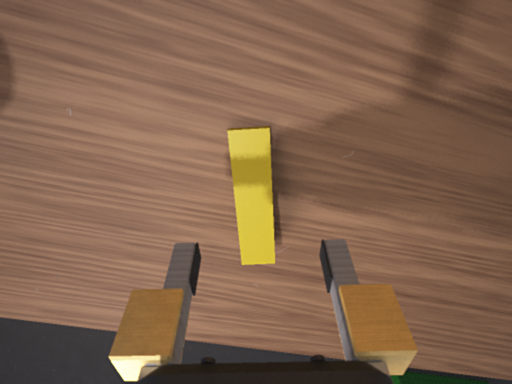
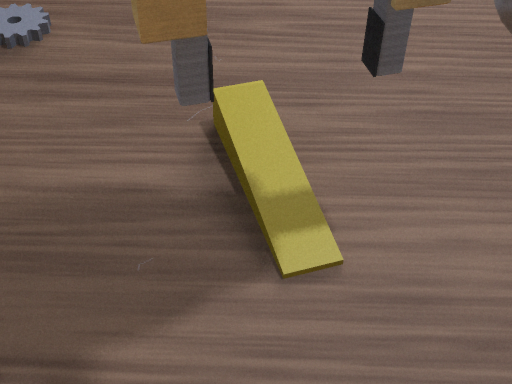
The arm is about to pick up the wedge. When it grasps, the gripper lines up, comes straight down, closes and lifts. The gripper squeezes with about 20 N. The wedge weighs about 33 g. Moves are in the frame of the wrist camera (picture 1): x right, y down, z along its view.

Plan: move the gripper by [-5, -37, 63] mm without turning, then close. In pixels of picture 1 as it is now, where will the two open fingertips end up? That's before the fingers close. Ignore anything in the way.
[208, 180] and [294, 178]

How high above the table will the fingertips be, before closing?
6 mm

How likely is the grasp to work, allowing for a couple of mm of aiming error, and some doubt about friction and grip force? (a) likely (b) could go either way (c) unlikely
a

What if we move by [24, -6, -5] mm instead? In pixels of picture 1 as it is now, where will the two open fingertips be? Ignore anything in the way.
[247, 238] and [371, 235]

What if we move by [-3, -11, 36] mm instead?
[205, 221] and [303, 219]

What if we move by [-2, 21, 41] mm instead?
[207, 271] and [303, 269]

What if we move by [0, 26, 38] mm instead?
[210, 280] and [307, 278]

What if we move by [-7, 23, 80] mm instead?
[209, 261] and [288, 259]

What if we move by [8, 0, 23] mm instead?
[221, 242] and [326, 240]

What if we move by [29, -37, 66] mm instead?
[257, 180] and [342, 178]

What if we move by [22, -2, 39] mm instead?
[246, 235] and [343, 233]
